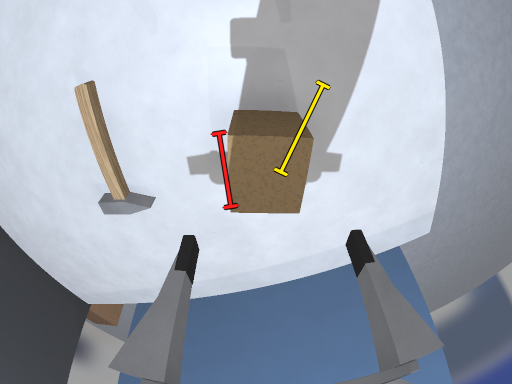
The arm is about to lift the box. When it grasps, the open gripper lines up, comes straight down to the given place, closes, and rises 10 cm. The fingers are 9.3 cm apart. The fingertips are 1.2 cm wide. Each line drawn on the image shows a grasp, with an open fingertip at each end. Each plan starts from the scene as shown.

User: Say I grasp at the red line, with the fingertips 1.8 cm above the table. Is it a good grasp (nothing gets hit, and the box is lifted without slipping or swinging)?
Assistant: No

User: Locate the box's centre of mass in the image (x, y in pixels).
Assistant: (266, 159)

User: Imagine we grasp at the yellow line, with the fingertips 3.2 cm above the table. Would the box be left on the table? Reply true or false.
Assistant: true
